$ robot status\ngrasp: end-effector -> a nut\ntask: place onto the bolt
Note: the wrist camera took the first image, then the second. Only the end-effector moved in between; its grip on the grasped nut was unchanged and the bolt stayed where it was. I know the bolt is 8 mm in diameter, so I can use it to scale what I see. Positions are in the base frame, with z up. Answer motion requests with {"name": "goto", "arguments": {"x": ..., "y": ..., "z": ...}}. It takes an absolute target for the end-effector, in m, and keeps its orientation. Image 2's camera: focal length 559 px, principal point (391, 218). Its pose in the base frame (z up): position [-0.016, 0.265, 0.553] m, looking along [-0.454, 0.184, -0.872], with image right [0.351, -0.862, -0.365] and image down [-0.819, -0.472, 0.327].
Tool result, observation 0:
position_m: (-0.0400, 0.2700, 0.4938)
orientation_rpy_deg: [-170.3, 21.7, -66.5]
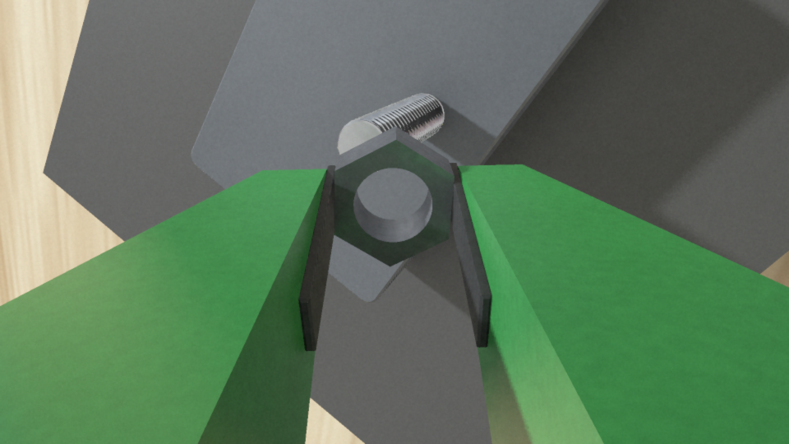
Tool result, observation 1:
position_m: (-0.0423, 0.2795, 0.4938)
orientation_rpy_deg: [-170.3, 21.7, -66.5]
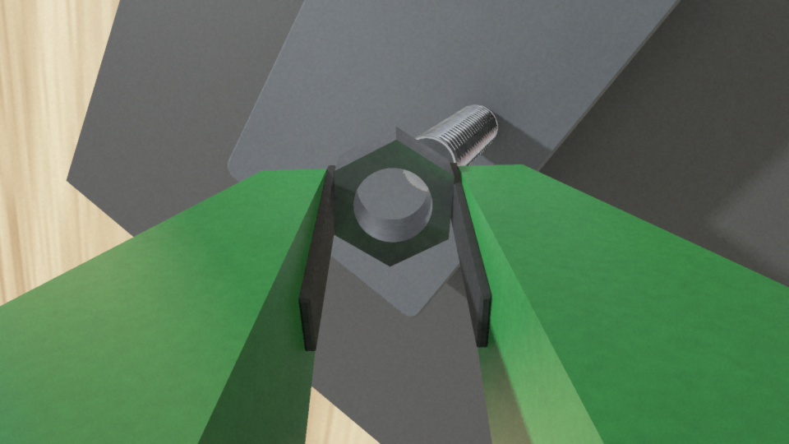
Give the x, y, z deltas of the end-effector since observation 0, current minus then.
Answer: (-0.0023, 0.0095, 0.0000)

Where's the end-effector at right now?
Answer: (-0.0423, 0.2795, 0.4938)

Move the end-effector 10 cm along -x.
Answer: {"name": "goto", "arguments": {"x": -0.1423, "y": 0.2795, "z": 0.4938}}
